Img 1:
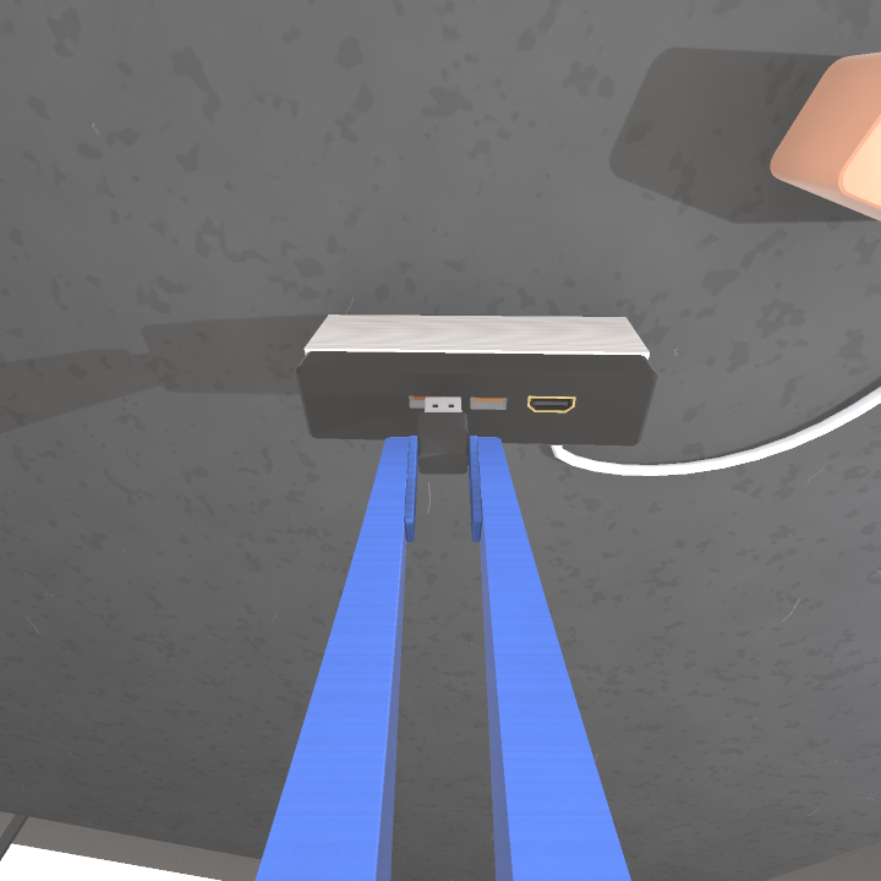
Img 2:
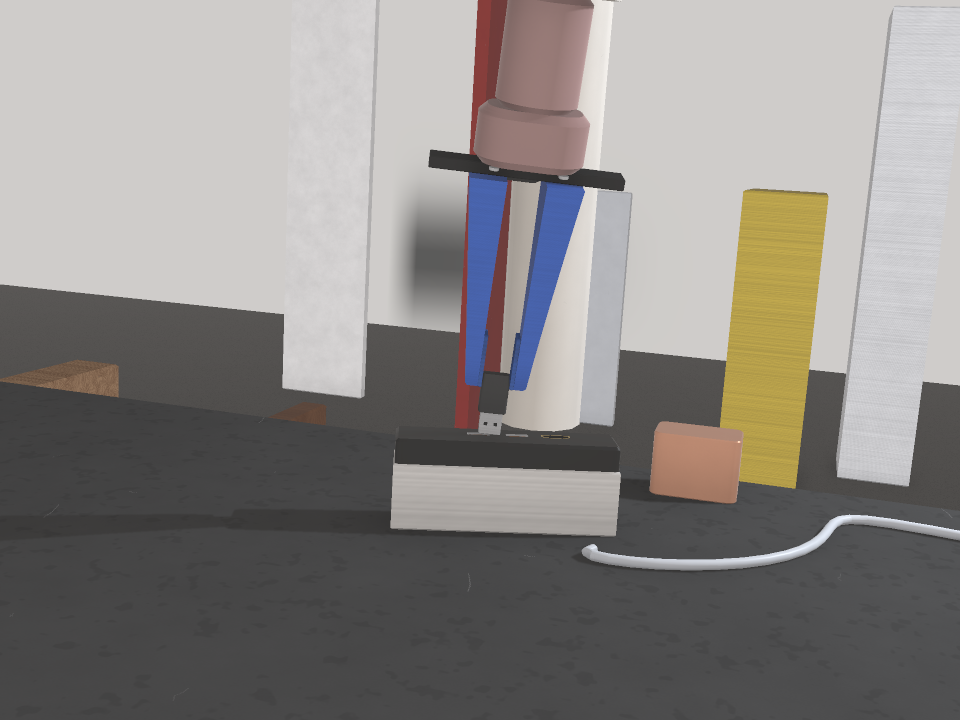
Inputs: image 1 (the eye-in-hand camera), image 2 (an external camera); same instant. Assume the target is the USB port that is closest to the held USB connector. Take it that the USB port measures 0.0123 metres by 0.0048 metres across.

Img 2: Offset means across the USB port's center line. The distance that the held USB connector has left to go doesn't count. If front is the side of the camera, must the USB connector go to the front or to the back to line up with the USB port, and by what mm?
To the front, 0.8 mm.
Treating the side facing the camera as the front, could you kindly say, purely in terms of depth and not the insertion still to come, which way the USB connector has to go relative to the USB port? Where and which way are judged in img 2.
Toward the front
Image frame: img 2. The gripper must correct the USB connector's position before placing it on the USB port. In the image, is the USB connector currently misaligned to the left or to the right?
To the right
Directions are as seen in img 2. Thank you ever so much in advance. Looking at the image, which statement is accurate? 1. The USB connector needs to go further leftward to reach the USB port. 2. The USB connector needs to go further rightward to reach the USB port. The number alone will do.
1
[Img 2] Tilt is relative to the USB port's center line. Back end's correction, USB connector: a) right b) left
b
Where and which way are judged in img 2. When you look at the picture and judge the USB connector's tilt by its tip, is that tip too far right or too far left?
The tip is too far left.
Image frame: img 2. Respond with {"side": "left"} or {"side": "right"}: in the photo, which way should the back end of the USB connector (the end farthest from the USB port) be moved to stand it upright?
{"side": "left"}
